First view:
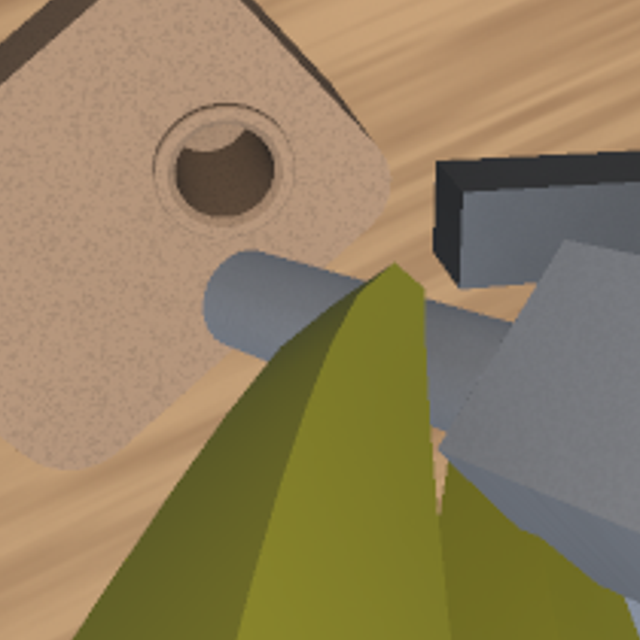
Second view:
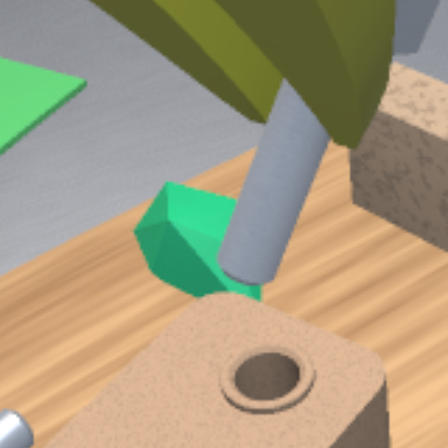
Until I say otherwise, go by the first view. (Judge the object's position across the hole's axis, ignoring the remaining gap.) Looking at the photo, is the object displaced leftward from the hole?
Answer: Yes
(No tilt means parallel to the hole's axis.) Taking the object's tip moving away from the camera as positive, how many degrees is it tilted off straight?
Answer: 2°
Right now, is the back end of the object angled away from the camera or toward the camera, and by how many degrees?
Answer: Toward the camera, 2 degrees
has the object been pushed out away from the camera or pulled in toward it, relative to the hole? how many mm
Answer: pushed out away from the camera, 5.0 mm
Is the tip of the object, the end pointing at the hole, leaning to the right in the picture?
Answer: No
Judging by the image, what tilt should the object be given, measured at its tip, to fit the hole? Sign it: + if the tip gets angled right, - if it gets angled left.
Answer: 29°
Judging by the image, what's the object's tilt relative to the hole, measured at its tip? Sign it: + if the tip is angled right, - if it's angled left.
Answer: -29°
